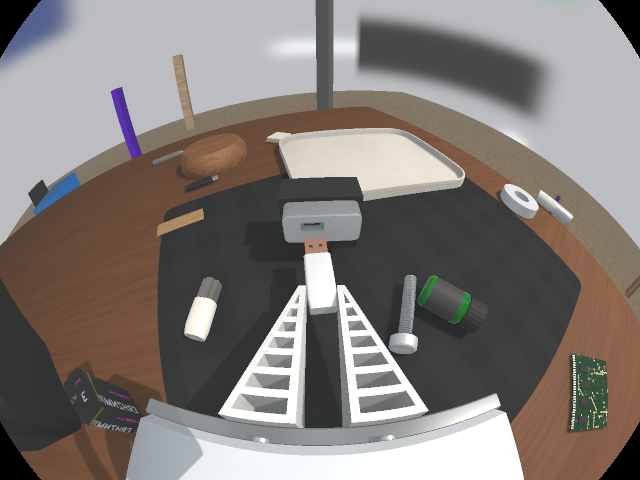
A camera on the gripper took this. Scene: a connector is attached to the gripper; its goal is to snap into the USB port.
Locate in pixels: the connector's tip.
x=314, y=241
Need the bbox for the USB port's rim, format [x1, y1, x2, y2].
[301, 222, 323, 230]
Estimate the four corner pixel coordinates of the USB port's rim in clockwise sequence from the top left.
x=301, y=223, x=323, y=222, x=323, y=229, x=301, y=230
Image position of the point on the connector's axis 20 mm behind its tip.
x=318, y=269
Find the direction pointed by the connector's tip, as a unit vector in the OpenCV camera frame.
[-0.10, -0.71, 0.70]
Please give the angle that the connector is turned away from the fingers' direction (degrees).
13
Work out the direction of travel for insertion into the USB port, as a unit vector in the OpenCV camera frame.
[-0.05, -0.71, 0.70]
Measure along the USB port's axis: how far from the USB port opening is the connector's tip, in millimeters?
7.2 mm
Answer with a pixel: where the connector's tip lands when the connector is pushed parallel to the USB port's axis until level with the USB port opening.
x=314, y=232
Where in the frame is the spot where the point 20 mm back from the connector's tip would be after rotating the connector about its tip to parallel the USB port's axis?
x=316, y=269
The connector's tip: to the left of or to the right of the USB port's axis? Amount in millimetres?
1.1 mm right
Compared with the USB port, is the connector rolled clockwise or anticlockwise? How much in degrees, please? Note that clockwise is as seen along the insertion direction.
0°
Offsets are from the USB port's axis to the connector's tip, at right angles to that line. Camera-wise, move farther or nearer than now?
Nearer
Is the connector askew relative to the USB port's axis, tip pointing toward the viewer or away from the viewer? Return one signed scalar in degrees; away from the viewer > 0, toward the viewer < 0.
0
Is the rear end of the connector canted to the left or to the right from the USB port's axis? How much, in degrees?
3° right
